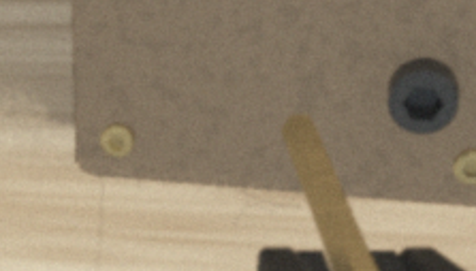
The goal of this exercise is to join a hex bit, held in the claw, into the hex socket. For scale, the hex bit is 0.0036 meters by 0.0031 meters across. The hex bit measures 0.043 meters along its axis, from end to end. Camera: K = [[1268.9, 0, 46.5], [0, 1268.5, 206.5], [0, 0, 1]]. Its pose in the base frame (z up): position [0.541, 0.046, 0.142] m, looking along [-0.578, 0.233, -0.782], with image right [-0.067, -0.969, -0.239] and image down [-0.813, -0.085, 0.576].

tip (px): [298, 128]
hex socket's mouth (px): [423, 104]
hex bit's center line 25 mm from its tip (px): [347, 251]
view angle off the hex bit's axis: 26 degrees
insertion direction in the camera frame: [0.25, -0.45, 0.86]
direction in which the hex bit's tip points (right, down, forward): [0.02, -0.45, 0.89]
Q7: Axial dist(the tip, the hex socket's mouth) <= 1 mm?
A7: no
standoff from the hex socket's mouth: 14 mm
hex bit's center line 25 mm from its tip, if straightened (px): [275, 249]
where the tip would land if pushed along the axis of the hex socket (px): [308, 76]
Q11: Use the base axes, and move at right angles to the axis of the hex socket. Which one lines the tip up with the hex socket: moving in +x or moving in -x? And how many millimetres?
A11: -x, 2 mm
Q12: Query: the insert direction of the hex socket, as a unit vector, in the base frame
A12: [-0.15, 0.00, -0.99]
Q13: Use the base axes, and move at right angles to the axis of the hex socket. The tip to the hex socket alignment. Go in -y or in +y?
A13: -y
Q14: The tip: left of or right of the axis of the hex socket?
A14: left
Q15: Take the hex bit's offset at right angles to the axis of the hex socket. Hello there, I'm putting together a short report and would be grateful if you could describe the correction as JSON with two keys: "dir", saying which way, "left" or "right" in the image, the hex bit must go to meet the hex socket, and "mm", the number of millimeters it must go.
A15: {"dir": "right", "mm": 12}
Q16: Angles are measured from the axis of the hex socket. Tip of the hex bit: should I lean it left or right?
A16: Right.
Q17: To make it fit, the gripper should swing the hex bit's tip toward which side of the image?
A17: Right
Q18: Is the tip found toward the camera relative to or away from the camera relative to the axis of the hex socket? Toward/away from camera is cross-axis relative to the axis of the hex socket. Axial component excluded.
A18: toward
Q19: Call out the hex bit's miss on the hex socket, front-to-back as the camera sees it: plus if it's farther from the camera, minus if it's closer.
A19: -2 mm
